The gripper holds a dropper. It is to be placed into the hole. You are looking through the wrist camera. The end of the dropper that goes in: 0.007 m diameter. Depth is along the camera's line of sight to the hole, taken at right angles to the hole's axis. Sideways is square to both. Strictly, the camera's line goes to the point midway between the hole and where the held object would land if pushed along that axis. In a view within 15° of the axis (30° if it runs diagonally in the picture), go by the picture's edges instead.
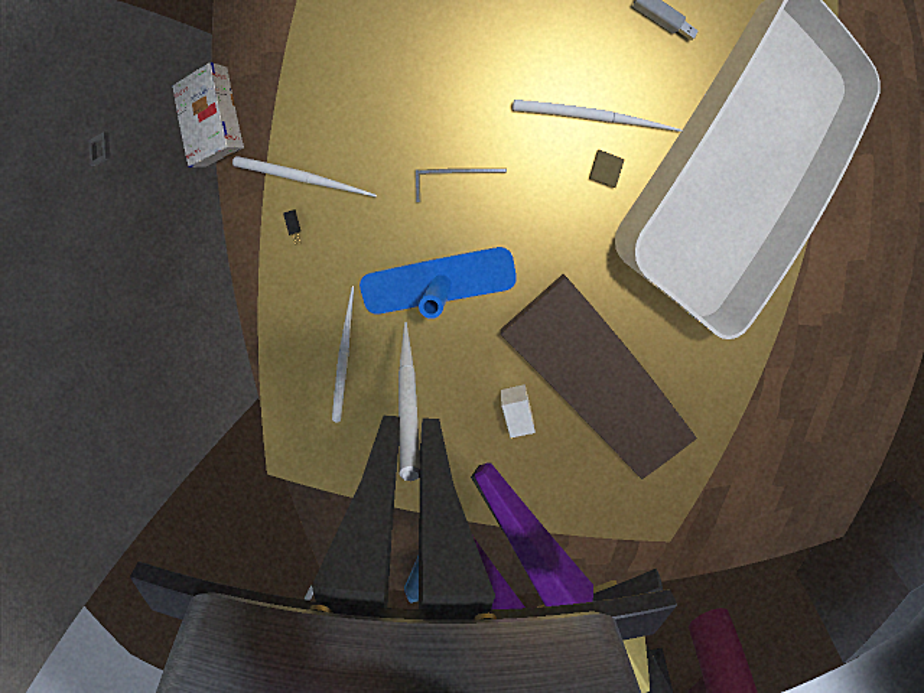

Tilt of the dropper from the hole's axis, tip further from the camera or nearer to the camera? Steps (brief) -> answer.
Tip at (405, 323)
50 mm back along its center line: (406, 372)
If it were straight, that would be at (384, 359)
The difference has a component of 2.8 px further from the camera
At about 1.93 px/mm, that's 2.8 / 1.93 = 1.5 mm
Its tail end leans asin(1.5 / 50) = 2° that way, so its tip points nearer to the camera
Final answer: nearer
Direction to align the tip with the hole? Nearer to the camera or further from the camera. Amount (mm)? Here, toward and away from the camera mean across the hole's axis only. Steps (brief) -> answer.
Tip at (405, 323), hole at (430, 307)
Gap along the axis ≈ 0.3 mm
Pushed straight in, it lands at (405, 323)
Its miss has a component of 26.1 px further from the camera
Scale that way ≈ 1.68 px/mm
Offset = 26.1 / 1.68 = 15.5 mm
Final answer: 15.5 mm nearer
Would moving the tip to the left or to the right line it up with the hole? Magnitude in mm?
8.2 mm right
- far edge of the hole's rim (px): (427, 313)
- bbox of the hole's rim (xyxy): [423, 299, 438, 314]
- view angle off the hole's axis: 19 deg
